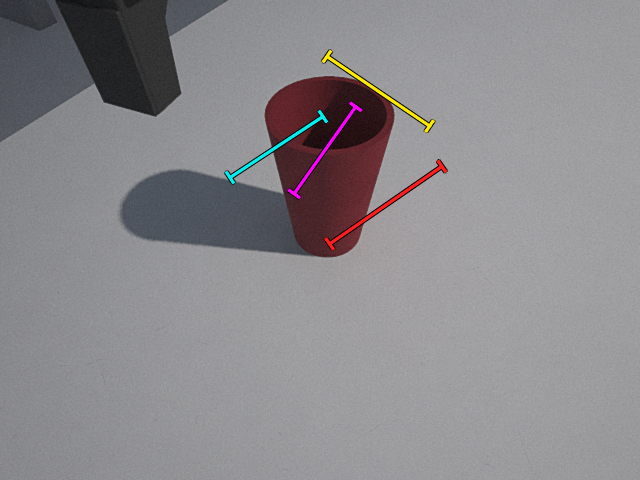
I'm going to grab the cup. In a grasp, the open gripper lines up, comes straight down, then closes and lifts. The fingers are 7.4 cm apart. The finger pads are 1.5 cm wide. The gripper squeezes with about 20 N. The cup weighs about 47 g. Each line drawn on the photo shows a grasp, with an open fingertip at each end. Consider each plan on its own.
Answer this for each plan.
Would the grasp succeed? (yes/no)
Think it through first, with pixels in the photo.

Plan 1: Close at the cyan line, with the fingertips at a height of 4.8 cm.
Open fingertips: [229, 177] and [322, 116]
Way in: clear.
The fingers overlap it by 4.0 cm from their tips.
They meet a corner or a slope.
That's too steep for friction to hold.
Answer: no

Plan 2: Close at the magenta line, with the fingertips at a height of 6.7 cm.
Open fingertips: [294, 193] and [355, 106]
Way in: clear.
The fingers overlap it by 2.1 cm from their tips.
Width at the pads: 6.0 cm
Once gripped, the pads press on it head-on.
Weight: about 47 g
Center of mass: [328, 181], 0.2 cm horizontally from the middle of where it's gripped
The pads can hold that.
Answer: yes
